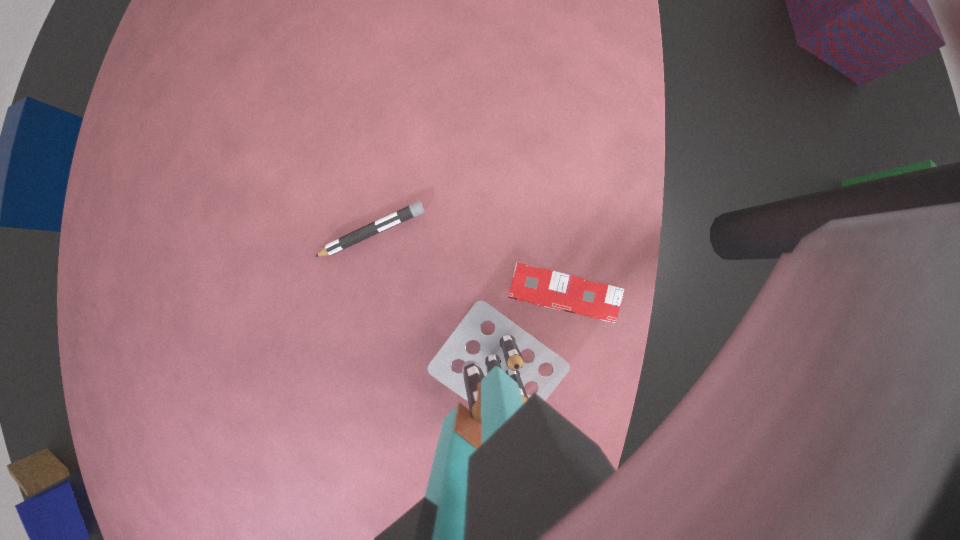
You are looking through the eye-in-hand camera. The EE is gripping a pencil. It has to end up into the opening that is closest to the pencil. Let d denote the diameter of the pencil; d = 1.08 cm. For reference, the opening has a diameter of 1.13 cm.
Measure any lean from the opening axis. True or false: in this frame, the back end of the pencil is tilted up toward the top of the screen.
True
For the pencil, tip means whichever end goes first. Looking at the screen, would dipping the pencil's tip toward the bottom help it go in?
No
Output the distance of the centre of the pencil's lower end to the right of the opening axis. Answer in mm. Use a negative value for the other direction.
-0.1
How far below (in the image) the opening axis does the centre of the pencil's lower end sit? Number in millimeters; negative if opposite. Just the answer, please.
-0.1
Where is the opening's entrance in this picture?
[473, 347]
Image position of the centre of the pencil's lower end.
[471, 369]
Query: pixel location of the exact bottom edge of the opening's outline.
[473, 354]
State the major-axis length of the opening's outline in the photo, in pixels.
15 px
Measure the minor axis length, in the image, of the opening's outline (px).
14 px
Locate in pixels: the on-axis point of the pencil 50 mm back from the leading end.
[477, 387]
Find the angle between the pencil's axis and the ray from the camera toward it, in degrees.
10°
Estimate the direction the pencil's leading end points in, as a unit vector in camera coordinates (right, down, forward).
[-0.08, 0.09, 0.99]
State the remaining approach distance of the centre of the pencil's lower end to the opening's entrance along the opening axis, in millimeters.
Unclear from nearly end-on: about 39 to 68 mm. A side view would help.
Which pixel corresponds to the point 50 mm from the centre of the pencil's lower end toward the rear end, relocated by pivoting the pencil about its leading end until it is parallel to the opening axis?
[468, 397]
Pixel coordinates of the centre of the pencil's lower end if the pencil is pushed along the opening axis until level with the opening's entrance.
[473, 347]
